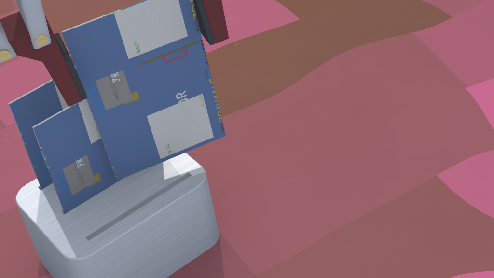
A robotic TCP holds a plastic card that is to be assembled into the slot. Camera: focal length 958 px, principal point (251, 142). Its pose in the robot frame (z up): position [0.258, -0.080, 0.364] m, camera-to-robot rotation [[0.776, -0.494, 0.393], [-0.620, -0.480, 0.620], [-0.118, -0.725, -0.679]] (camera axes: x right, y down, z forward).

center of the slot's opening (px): (139, 205)
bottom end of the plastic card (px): (171, 157)
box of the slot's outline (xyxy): [85, 172, 191, 240]
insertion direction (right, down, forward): [0.12, 0.72, 0.68]
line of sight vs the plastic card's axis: 46 degrees
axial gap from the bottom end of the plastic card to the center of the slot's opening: 5.3 mm
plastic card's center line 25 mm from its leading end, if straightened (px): (162, 117)
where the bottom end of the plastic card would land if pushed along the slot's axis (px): (173, 165)
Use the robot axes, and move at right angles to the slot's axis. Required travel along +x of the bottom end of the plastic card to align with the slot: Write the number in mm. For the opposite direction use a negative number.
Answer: -25.6
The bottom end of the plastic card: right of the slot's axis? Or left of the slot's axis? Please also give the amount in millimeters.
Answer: 19.5 mm right
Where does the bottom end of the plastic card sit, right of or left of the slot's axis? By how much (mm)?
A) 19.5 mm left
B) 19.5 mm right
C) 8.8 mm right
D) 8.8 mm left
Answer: B
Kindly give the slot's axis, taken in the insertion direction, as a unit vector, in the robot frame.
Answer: [0.00, 0.00, -1.00]
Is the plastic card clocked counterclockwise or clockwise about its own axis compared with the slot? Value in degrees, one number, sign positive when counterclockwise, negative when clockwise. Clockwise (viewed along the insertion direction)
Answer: -16
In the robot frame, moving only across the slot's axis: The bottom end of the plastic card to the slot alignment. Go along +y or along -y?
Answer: -y
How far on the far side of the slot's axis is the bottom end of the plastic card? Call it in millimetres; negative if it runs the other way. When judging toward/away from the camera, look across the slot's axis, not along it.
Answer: 19.2
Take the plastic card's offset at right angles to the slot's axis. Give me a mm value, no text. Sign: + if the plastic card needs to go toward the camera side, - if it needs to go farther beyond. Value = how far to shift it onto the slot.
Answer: 19.2
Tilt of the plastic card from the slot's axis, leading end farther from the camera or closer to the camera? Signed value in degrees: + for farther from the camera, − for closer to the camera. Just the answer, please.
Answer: 1
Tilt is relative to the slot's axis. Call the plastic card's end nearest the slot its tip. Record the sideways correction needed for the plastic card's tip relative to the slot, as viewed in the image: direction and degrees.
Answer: Left, 2°
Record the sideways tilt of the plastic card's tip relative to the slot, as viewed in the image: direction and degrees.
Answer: Right, 2°
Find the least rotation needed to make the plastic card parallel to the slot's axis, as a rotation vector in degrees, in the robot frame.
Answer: [0, 3, 0]
